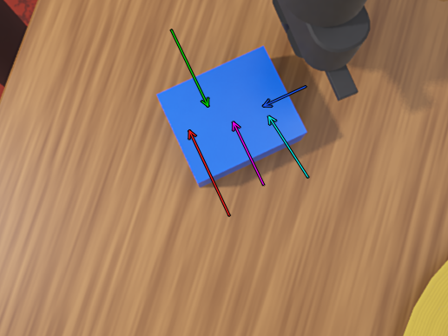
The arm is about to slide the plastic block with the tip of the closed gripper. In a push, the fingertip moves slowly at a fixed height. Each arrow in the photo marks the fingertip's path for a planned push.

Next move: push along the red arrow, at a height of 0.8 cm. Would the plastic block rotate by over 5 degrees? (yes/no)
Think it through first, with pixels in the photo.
The push goes from [229, 215] to [189, 130].
In the photo, it goes mostly up.
The center of mass is at [230, 118].
The push's line passes left of the center of mass.
Pushing up, left of the center of mass, turns it clockwise.
Answer: yes
